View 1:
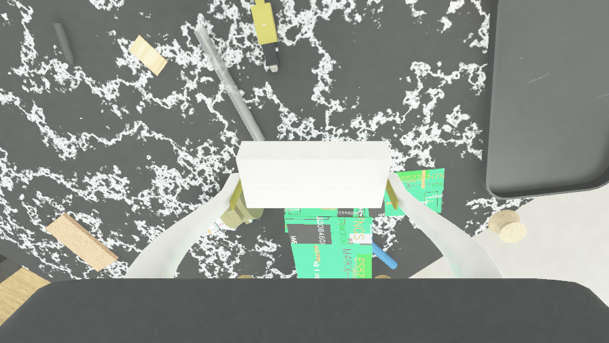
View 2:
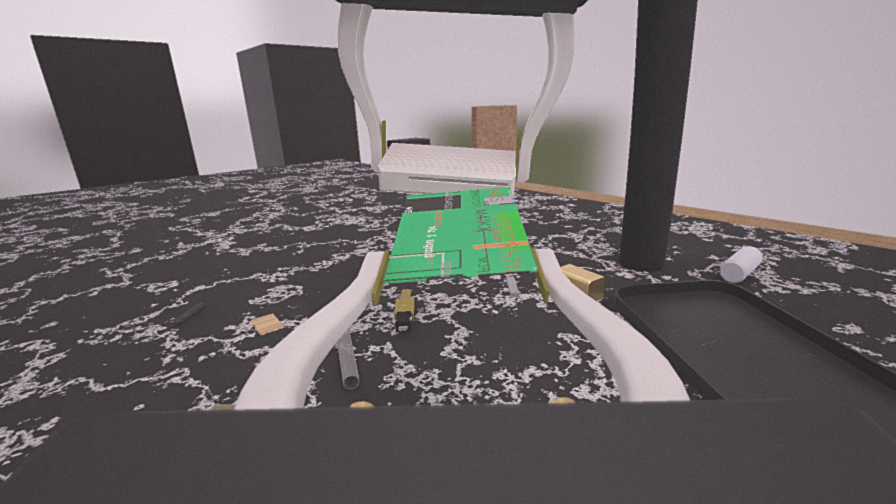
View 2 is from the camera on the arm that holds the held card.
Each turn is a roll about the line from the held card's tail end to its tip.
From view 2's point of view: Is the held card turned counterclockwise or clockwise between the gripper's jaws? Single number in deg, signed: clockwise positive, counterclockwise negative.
-4
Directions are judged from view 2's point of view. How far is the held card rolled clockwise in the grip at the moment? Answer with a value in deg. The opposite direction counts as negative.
-4
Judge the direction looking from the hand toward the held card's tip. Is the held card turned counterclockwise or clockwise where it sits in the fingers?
counterclockwise
